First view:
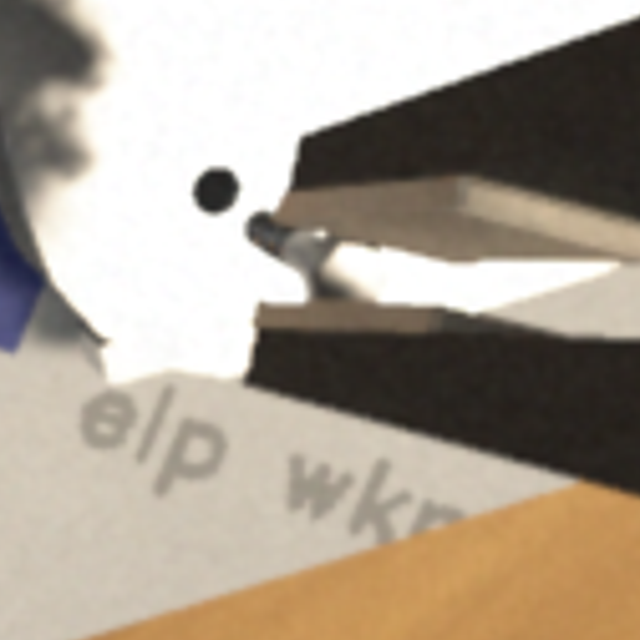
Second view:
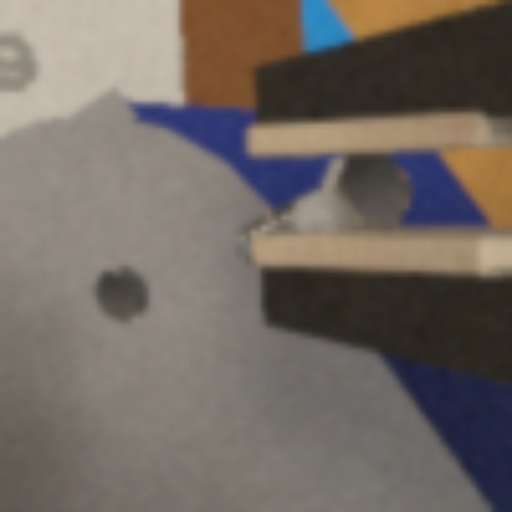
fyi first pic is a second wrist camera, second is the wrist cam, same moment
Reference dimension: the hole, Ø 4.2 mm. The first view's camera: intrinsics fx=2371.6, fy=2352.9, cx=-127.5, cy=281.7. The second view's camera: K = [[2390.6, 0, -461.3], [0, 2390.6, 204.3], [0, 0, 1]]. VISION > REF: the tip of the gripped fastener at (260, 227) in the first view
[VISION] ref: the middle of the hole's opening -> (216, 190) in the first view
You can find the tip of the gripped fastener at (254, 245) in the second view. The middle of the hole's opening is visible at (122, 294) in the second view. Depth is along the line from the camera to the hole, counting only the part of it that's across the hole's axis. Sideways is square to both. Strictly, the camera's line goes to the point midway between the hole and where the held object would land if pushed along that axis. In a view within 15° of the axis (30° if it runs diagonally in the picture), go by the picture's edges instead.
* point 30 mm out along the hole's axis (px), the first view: (371, 284)
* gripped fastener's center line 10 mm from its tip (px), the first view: (313, 259)
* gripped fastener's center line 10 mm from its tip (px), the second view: (327, 211)
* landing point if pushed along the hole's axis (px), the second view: (154, 293)
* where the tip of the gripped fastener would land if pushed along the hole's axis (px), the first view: (185, 181)

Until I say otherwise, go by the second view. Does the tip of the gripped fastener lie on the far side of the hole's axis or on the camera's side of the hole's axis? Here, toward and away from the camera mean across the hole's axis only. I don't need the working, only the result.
far side

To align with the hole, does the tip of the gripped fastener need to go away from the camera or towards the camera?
towards

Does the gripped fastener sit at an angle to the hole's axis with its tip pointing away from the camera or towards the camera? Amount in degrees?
0°

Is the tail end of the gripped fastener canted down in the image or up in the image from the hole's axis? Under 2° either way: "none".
none
